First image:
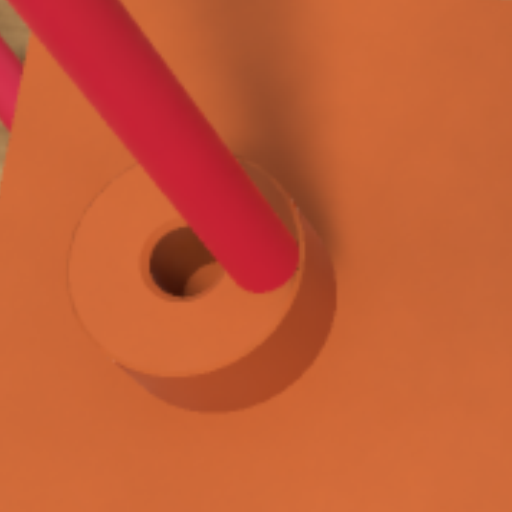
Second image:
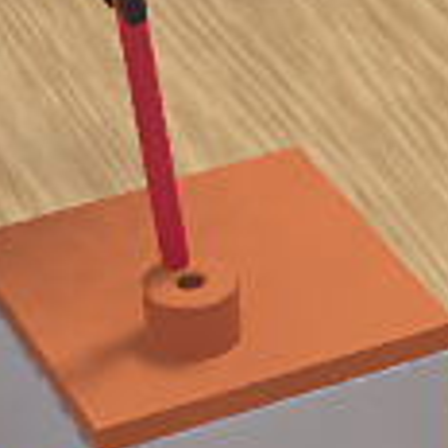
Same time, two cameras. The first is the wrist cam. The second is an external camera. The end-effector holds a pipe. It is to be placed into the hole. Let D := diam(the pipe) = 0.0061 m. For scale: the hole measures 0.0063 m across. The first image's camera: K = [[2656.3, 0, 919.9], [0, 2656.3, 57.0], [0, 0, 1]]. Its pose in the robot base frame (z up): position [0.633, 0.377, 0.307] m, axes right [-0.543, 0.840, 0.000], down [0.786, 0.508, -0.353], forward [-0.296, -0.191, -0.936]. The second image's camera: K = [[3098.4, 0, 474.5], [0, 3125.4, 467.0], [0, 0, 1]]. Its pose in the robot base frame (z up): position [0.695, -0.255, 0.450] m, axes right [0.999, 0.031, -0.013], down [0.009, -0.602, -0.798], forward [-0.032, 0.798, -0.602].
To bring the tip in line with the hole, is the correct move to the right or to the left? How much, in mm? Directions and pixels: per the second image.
right, 3 mm
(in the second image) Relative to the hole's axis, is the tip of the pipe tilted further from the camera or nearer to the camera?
further
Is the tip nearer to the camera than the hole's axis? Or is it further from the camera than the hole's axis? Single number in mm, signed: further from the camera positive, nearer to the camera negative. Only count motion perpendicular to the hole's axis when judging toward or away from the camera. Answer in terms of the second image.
6
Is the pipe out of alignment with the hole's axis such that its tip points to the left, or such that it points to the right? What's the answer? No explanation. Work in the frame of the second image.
right
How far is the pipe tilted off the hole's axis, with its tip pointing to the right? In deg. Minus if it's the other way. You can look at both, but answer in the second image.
4.2
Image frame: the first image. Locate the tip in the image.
(264, 259)
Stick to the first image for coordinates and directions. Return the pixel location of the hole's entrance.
(184, 259)
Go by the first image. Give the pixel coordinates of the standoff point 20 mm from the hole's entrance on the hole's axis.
(118, 187)
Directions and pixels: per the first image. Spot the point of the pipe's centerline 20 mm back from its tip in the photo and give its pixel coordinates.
(188, 160)
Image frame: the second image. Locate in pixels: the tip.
(175, 261)
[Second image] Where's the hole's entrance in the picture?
(189, 279)
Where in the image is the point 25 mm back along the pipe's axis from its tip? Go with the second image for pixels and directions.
(159, 169)
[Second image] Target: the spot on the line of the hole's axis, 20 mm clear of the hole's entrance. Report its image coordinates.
(183, 198)
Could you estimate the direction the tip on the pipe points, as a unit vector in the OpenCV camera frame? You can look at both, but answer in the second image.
[0.07, 0.71, 0.70]
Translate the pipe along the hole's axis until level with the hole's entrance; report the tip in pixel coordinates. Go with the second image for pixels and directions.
(176, 263)
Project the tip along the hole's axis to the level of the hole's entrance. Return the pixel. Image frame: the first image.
(265, 261)
